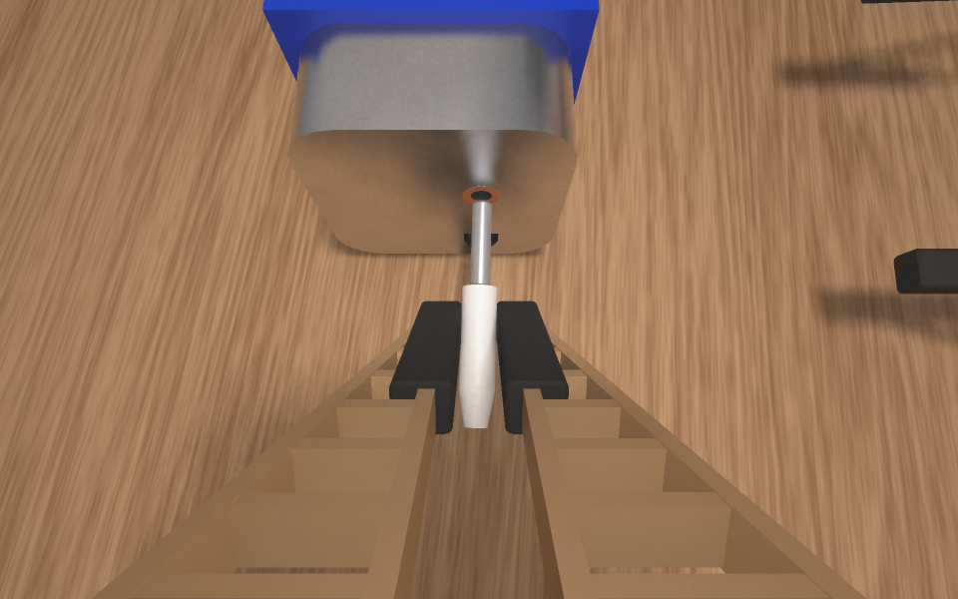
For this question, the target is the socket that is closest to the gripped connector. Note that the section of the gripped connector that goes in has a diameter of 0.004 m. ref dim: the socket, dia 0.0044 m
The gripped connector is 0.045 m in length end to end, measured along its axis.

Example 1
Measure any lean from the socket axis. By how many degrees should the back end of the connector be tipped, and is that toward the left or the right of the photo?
2°, toward the right.
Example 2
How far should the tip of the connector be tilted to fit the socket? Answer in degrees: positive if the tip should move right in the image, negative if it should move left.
-2°
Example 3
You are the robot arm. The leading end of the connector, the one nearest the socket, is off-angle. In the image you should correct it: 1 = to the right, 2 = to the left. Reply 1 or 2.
2
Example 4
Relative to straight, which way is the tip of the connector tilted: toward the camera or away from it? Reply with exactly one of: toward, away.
toward
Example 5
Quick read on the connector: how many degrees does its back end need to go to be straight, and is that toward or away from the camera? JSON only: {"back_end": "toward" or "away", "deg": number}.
{"back_end": "toward", "deg": 9}
